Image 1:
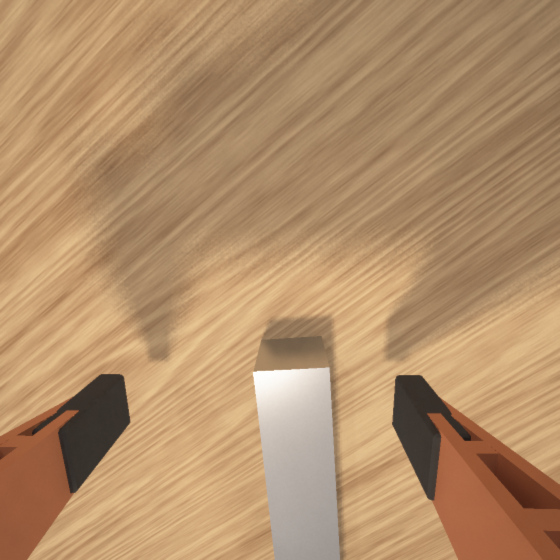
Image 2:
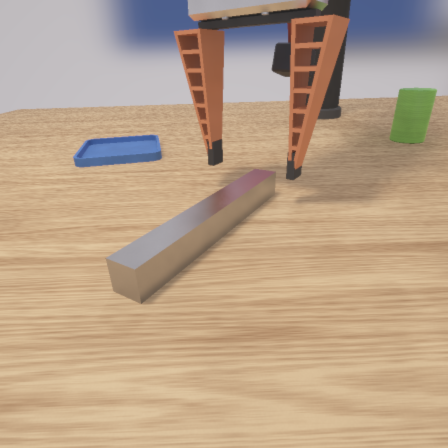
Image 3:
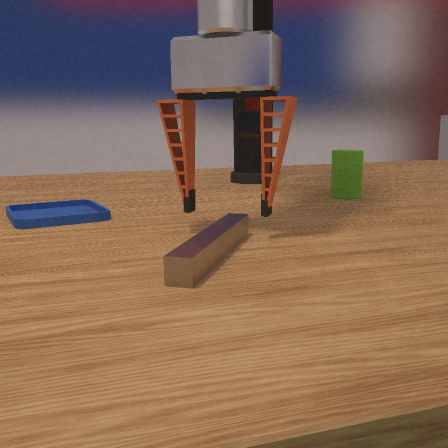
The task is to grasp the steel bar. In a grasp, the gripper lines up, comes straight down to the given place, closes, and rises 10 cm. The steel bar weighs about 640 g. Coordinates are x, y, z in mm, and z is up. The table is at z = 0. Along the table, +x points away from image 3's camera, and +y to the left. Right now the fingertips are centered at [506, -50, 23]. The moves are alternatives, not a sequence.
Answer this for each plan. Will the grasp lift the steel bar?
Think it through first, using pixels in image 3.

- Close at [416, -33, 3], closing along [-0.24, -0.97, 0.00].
Open fingertips: [166, 253] and [251, 257]
Their height above the table: 3 mm
Way in: clear.
The fingers overlap it by 19 mm from their tips.
Width at the pads: 21 mm
Once gripped, the pads press on it head-on.
Weight: about 640 g
Center of mass: [214, 243], 11 mm horizontally from the middle of where it's gripped
The pads can hold that.
Answer: Yes.

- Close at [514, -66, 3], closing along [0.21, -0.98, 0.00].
Open fingertips: [207, 232] and [277, 228]
Their height above the table: 3 mm
Way in: clear.
The fingers overlap it by 19 mm from their tips.
They meet a corner or a slope.
That's too steep for friction to hold.
Answer: No.

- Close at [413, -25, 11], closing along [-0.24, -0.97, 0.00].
Open fingertips: [155, 245] and [241, 249]
Their height above the table: 11 mm
Way in: clear.
The fingers overlap it by 11 mm from their tips.
Width at the pads: 22 mm
Once gripped, the pads press on it about 5° from head-on.
Weight: about 640 g
Center of mass: [214, 243], 17 mm horizontally from the middle of where it's gripped
The pads can hold that.
Answer: Yes.

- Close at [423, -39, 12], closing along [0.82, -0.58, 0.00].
Open fingertips: [187, 252] and [239, 234]
Their height above the table: 12 mm
Way in: a finger hits the steel bar at [188, 243].
Answer: No.

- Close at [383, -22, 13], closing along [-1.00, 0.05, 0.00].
Open fingertips: [185, 267] and [197, 242]
Their height above the table: 13 mm
Way in: a finger hits the steel bar at [174, 256].
Answer: No.
